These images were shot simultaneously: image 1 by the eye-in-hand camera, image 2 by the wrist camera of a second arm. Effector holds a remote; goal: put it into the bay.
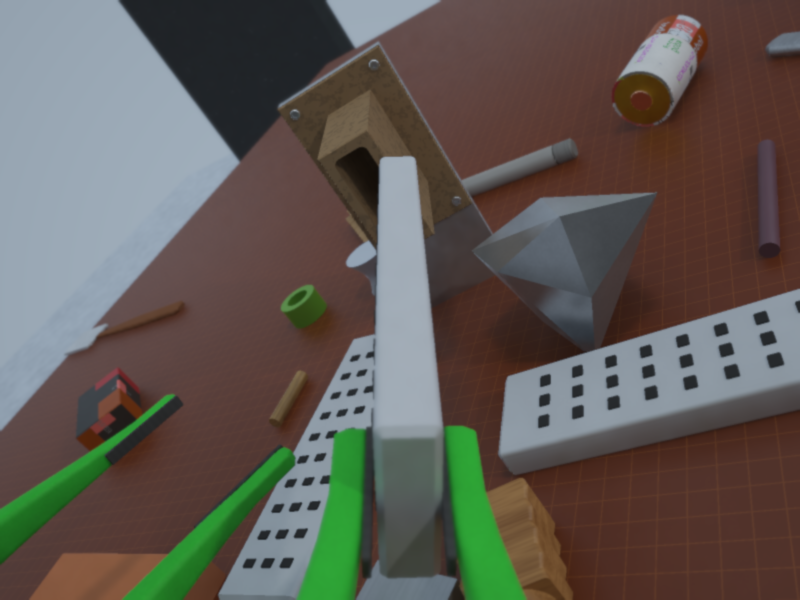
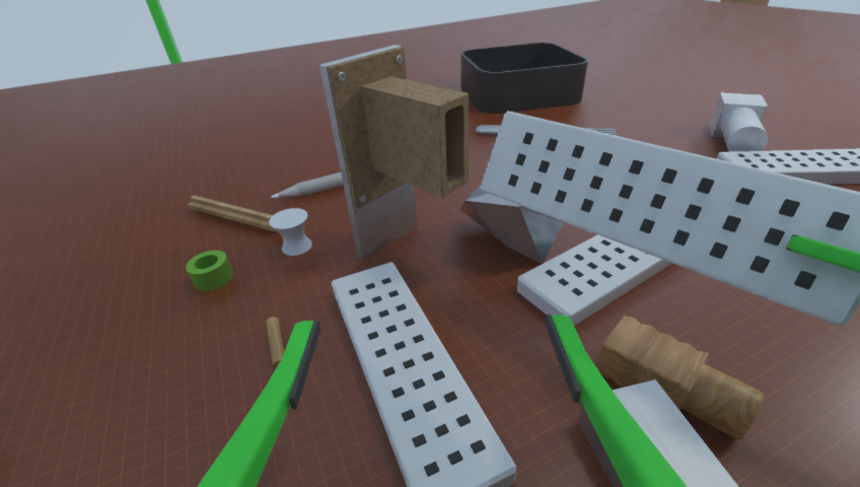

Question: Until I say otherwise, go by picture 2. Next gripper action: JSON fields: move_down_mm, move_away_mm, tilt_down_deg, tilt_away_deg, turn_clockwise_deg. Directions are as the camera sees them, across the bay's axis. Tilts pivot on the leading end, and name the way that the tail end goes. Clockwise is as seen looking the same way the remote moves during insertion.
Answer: {"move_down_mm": 3.7, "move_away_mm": -7.7, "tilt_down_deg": 0, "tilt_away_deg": 0, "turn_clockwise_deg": -30}
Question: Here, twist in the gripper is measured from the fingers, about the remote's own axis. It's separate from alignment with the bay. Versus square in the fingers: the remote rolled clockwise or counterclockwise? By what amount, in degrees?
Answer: 0.0°
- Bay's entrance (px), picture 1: [377, 198]
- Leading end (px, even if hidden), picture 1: [398, 209]
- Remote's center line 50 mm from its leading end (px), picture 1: [401, 278]
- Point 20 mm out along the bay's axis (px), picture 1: [377, 220]
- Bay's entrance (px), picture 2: [455, 147]
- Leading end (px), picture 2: [496, 152]
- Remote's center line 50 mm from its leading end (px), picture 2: [594, 182]
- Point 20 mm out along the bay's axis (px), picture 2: [487, 158]
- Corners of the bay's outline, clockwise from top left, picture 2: [444, 111], [463, 103], [464, 178], [447, 188]
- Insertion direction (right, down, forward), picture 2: [-0.73, -0.37, 0.58]
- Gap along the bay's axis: 19 mm
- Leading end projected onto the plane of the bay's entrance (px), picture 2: [466, 143]
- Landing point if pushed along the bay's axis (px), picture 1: [397, 188]
